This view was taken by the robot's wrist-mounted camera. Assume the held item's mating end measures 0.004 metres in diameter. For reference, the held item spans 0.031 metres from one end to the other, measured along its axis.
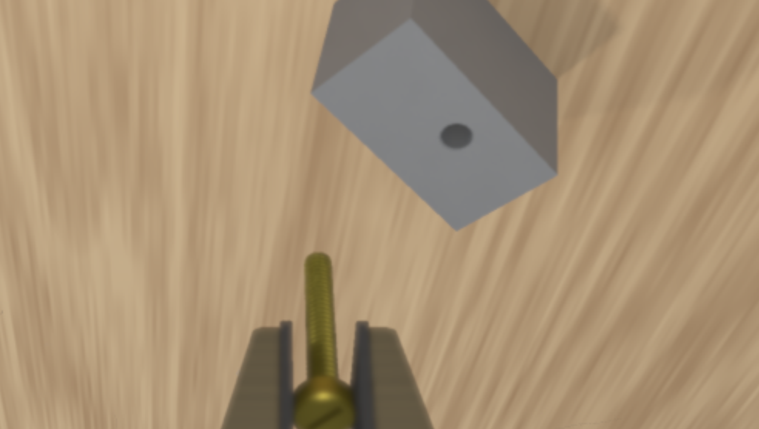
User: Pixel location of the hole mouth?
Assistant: (456, 137)

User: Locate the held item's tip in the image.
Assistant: (317, 262)

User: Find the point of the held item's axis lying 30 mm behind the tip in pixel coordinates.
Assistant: (324, 411)

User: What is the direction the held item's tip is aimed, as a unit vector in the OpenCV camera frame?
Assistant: [0.00, -0.65, 0.76]

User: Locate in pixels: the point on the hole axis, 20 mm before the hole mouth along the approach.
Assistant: (449, 215)

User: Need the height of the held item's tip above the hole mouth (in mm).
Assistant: 41.6 mm

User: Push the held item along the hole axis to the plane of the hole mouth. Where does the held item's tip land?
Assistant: (355, 88)

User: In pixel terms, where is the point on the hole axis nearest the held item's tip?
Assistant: (439, 315)

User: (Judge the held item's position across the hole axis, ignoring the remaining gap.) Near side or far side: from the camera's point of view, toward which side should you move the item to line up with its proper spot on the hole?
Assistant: Far side

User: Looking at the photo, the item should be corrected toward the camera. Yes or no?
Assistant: No

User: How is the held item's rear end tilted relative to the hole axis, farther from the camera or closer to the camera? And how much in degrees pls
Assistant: closer, 10°

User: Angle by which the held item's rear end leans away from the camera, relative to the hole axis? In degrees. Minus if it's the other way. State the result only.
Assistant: -10
